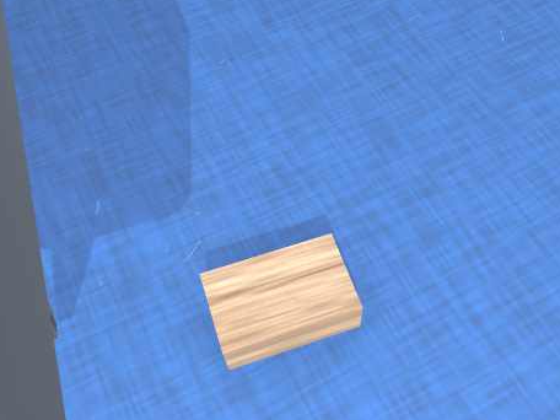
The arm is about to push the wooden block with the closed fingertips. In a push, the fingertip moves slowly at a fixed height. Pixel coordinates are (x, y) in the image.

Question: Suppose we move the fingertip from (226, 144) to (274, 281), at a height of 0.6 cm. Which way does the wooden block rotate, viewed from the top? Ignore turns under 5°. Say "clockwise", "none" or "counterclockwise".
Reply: none
